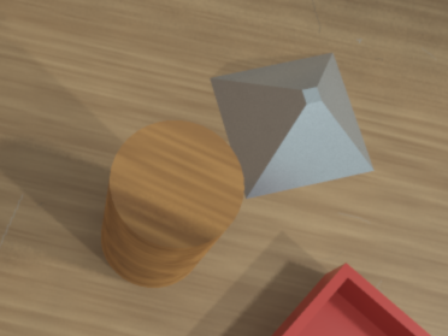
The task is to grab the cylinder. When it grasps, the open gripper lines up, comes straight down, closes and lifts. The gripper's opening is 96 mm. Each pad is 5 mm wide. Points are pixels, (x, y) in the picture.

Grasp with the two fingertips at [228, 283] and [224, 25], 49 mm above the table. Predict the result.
A finger catches its edge, and pushes it aside.
